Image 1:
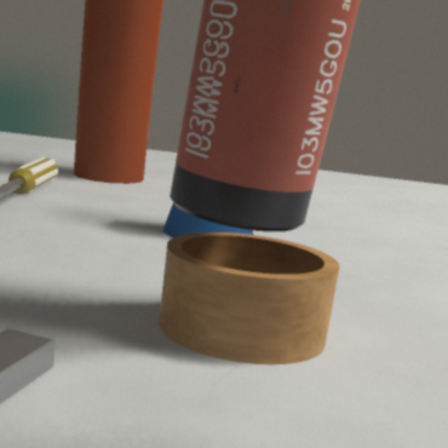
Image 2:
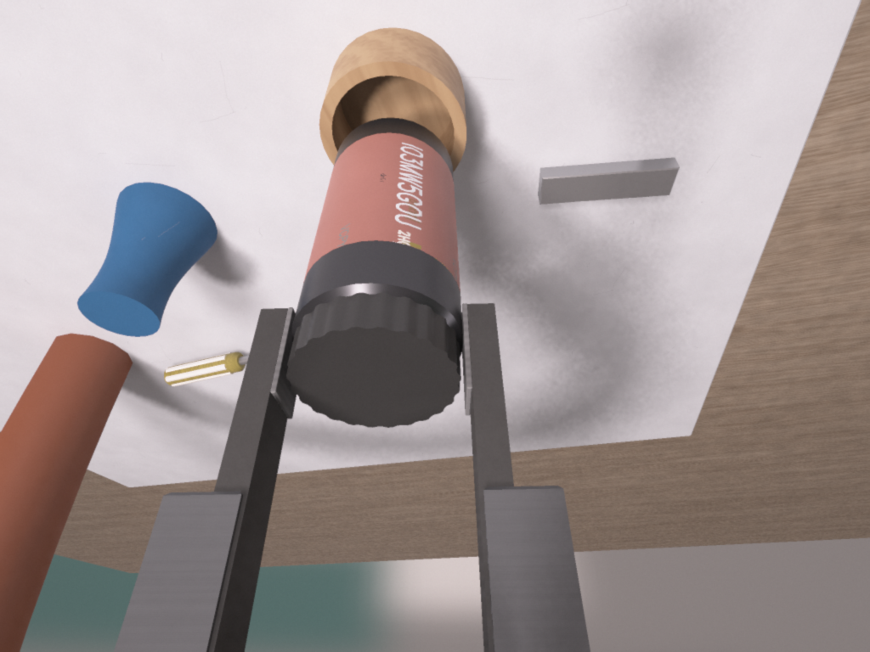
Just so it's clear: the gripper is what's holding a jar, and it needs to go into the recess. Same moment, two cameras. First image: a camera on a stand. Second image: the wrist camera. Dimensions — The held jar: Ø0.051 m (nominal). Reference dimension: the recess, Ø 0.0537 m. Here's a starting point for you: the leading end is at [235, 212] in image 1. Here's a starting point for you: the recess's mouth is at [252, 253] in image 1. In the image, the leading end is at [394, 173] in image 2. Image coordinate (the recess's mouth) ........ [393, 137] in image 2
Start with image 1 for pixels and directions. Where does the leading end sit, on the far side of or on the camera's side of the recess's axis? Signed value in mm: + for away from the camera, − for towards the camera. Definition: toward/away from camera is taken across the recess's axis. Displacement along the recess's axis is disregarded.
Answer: 2
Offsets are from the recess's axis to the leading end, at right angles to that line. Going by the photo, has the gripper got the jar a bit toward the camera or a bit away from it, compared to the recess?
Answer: A bit away from the camera, 2 mm.
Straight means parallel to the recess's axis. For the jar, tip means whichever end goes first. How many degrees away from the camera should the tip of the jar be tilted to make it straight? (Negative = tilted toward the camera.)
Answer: -2°
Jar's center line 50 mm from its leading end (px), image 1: [265, 74]
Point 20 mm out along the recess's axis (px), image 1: [259, 200]
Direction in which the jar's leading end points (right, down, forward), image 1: [-0.16, 0.92, 0.35]
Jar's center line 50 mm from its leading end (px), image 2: [387, 245]
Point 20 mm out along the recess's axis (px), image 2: [390, 164]
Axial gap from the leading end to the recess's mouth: 14 mm
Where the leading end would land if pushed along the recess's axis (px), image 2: [396, 154]
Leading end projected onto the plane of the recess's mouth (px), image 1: [230, 249]
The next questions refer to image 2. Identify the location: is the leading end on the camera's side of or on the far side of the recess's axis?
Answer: Far side
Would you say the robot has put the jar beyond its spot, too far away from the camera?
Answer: Yes
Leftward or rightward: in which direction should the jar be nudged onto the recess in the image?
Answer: Leftward
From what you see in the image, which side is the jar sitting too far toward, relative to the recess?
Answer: The right
